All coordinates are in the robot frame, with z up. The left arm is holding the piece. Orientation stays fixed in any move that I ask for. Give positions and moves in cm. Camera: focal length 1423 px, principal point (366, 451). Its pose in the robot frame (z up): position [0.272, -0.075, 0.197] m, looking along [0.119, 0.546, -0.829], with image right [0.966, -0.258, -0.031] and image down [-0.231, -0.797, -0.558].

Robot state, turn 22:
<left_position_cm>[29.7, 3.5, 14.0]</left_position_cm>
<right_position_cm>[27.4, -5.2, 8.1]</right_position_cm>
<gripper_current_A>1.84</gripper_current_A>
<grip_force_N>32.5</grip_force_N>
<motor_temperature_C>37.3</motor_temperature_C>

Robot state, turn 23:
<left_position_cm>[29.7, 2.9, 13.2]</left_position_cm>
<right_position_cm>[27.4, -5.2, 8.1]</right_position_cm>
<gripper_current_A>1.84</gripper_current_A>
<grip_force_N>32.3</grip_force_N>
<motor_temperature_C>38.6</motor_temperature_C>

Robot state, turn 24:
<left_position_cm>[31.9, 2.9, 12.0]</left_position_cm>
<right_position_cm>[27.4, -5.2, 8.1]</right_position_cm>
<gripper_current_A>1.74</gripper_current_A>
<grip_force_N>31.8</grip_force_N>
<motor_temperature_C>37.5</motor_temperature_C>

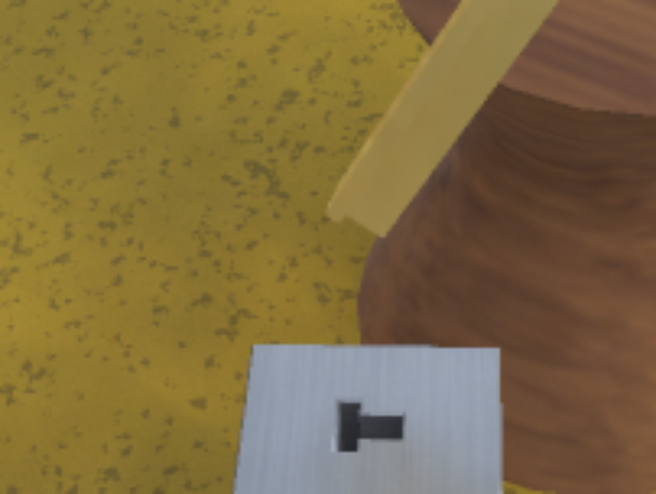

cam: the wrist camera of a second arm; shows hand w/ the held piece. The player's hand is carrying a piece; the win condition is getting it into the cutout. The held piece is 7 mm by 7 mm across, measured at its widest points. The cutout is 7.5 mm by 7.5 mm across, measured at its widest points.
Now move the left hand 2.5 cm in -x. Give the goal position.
[29.4, 2.9, 12.0]
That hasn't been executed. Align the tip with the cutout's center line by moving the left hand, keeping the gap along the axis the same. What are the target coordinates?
[31.6, 1.6, 12.1]
